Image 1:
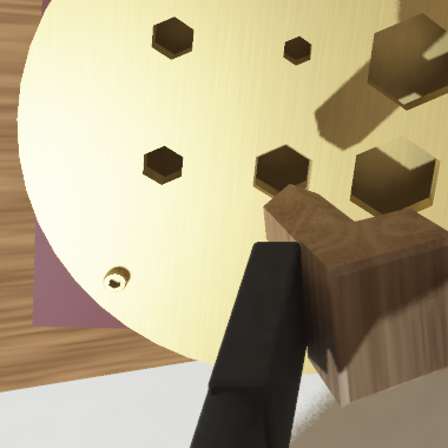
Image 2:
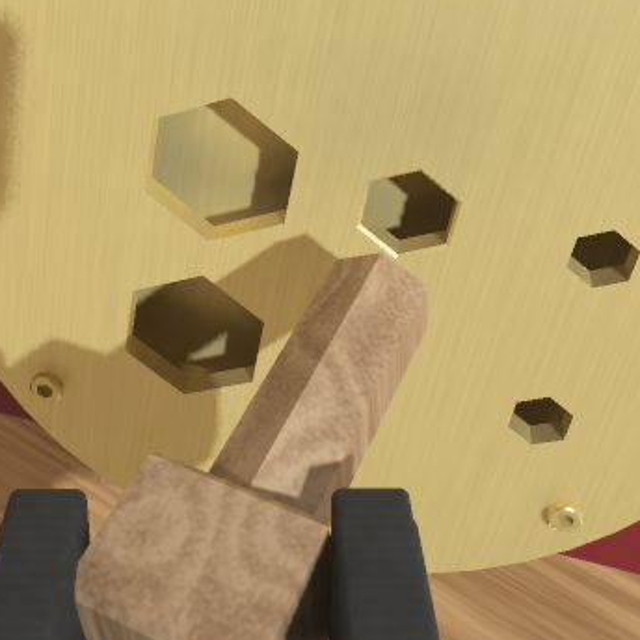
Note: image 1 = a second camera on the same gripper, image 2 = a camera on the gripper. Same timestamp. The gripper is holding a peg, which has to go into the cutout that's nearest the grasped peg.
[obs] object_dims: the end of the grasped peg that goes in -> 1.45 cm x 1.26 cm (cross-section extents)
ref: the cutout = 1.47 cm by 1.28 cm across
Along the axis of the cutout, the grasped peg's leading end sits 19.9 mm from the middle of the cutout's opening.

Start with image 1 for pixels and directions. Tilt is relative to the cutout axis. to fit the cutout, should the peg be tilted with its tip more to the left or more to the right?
right
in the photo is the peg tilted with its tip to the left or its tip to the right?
left
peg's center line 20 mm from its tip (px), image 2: (318, 409)
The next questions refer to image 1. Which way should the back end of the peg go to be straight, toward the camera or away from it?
Away from the camera, by 13°.
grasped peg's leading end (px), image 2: (382, 292)
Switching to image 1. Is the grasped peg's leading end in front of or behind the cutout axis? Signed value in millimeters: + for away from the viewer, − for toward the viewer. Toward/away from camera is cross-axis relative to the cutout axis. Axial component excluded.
0.2
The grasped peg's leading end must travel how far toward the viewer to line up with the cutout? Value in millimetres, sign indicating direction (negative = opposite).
0.2
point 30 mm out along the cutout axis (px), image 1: (281, 241)
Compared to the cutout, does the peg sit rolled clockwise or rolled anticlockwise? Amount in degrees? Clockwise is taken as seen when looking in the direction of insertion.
10° anticlockwise
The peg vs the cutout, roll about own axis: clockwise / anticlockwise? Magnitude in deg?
10° anticlockwise
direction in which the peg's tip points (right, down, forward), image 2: [0.46, -0.59, 0.66]
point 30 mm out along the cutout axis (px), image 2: (395, 346)
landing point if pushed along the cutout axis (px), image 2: (392, 211)
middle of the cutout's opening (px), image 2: (408, 215)
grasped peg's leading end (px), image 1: (292, 216)
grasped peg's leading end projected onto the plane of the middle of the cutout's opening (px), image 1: (292, 173)
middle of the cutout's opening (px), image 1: (282, 173)
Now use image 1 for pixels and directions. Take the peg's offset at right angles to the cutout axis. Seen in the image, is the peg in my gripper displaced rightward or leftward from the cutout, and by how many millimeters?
Rightward, 2.4 mm
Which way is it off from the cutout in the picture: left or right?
Right
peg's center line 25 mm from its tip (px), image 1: (332, 253)
